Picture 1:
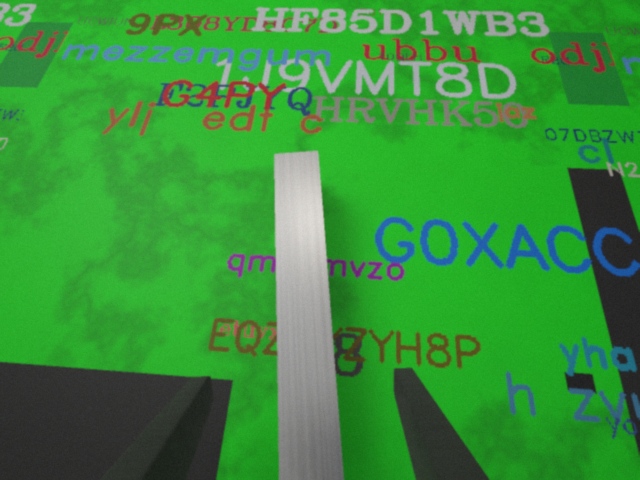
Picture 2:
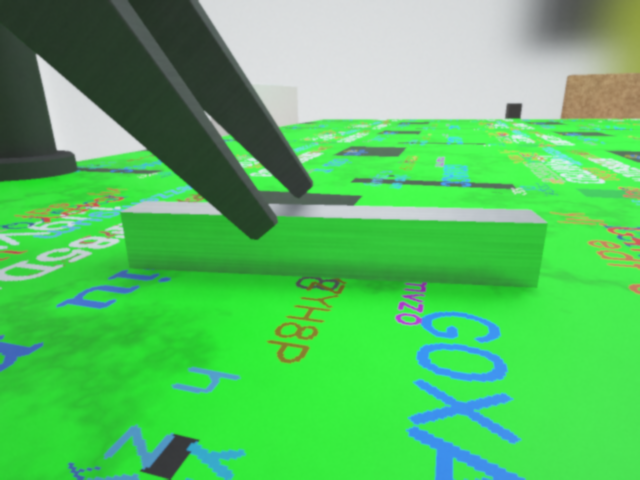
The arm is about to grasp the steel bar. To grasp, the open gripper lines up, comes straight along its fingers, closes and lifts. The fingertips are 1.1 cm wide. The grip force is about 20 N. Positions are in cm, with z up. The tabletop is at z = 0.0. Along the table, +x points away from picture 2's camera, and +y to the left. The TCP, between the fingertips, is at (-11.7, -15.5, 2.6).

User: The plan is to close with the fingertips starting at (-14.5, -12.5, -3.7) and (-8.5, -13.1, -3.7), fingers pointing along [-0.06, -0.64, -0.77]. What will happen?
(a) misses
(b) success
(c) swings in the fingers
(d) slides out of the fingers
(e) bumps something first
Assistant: e
